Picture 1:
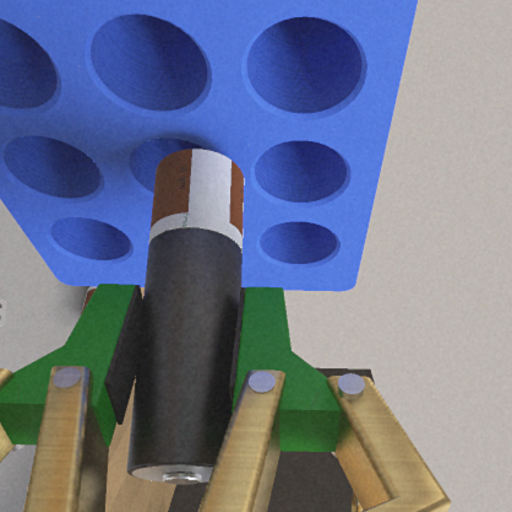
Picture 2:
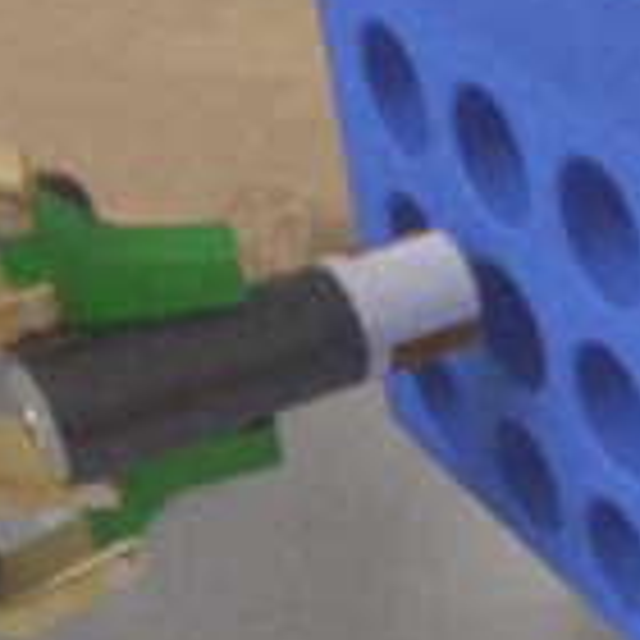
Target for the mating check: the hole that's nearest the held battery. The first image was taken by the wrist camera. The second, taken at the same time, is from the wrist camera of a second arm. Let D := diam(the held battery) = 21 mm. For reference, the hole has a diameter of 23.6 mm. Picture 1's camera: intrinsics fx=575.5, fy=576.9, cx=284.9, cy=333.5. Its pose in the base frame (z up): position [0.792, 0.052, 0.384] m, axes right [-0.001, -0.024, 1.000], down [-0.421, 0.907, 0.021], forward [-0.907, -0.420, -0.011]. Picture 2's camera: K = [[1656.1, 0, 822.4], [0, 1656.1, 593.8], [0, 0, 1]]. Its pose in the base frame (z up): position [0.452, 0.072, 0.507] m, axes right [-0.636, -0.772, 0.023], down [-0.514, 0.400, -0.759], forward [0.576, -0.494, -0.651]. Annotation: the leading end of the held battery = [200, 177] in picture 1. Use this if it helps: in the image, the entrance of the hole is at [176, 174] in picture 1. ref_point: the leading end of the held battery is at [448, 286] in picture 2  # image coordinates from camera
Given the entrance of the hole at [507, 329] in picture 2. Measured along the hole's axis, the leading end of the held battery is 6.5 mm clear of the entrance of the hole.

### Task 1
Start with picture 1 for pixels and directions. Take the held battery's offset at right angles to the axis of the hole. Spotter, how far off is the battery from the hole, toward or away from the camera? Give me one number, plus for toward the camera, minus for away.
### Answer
+8.3 mm
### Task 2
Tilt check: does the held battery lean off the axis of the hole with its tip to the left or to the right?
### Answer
Left
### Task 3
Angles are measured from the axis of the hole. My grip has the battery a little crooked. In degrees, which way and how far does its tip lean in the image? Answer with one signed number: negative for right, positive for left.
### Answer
2°
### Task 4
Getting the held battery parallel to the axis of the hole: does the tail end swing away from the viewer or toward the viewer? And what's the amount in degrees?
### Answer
Toward, 1 deg
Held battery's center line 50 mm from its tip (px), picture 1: [188, 375]
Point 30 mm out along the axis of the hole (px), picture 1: [162, 276]
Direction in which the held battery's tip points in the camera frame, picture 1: [-0.01, -0.92, 0.40]
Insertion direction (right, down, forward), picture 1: [0.02, -0.91, 0.42]
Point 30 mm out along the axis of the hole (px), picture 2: [349, 388]
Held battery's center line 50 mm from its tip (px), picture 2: [167, 380]
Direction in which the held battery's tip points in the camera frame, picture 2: [0.75, -0.39, 0.53]
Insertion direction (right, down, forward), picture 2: [0.77, -0.40, 0.49]
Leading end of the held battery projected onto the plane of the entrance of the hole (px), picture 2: [482, 275]
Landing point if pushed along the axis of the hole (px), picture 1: [202, 156]
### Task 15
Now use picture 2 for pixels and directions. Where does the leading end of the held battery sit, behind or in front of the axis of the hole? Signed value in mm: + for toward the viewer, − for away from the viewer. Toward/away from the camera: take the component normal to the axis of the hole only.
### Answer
-1.4
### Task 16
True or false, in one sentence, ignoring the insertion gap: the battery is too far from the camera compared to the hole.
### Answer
True, it is too far from the camera.
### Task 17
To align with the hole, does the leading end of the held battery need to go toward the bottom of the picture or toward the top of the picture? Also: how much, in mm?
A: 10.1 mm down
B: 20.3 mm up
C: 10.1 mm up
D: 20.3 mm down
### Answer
A
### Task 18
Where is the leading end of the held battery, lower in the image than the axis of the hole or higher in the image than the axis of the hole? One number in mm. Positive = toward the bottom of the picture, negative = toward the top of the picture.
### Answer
-10.1
